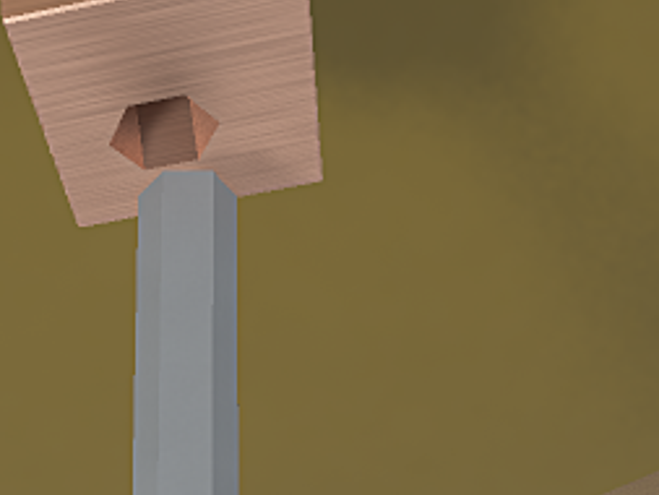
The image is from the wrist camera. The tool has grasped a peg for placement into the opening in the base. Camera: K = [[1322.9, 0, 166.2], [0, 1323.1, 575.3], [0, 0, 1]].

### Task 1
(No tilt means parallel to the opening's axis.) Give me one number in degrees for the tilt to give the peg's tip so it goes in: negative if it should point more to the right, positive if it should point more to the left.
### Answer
+7°

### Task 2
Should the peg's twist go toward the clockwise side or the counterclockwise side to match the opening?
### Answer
counterclockwise

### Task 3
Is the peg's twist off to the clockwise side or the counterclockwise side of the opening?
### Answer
clockwise

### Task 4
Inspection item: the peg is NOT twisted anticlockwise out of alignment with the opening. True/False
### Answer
True

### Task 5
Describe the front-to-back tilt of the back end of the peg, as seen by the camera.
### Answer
Leaning away from the camera

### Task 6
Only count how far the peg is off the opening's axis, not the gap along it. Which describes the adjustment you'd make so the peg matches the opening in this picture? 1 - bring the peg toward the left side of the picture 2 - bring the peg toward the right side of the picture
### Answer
1

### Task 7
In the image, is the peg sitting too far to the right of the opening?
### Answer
Yes

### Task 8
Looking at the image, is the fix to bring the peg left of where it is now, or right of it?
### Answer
The fix is to bring it left.

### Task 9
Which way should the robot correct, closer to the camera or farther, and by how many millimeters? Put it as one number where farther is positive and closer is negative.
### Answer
-2.4 mm
